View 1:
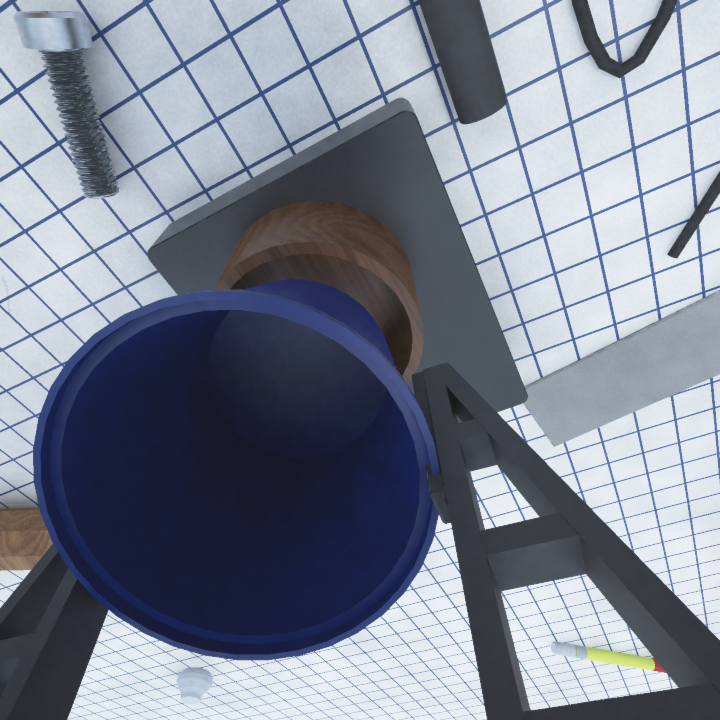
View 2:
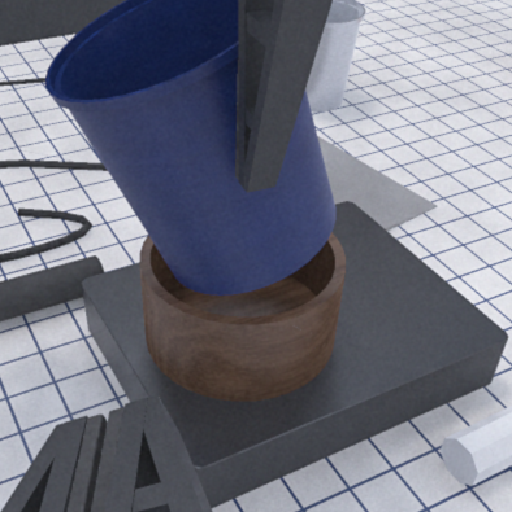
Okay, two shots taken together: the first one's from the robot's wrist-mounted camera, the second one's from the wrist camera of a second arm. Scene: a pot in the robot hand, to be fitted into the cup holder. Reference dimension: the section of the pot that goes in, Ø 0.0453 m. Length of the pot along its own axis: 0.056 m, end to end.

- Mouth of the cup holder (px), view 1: (314, 345)
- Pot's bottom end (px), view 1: (298, 373)
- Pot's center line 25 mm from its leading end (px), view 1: (279, 410)
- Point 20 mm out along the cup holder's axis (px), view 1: (308, 395)
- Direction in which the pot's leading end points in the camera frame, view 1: [0.03, -0.26, 0.97]
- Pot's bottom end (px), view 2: (250, 232)
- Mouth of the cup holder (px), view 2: (242, 255)
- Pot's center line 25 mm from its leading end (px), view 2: (215, 152)
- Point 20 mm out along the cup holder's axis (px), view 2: (245, 192)
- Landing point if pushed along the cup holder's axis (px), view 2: (249, 262)
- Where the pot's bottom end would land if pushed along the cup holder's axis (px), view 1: (302, 349)
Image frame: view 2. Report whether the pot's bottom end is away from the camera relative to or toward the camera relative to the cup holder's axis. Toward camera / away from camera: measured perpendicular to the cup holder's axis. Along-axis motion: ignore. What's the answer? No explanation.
Toward
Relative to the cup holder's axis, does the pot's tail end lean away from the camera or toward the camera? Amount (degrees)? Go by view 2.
3° toward
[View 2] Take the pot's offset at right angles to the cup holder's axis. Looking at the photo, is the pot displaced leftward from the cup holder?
No
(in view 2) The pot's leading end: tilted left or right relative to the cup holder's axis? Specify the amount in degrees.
21° right
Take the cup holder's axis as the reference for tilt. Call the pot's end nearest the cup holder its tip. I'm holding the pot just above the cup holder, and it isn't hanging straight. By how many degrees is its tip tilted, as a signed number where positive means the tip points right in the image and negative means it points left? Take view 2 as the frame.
21°
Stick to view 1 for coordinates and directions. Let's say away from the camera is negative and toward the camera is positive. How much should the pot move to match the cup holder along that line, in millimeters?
+2 mm
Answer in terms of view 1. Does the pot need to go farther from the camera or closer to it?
Closer to the camera, by 2 mm.
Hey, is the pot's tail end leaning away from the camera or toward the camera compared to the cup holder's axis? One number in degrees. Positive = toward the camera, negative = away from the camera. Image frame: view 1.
21
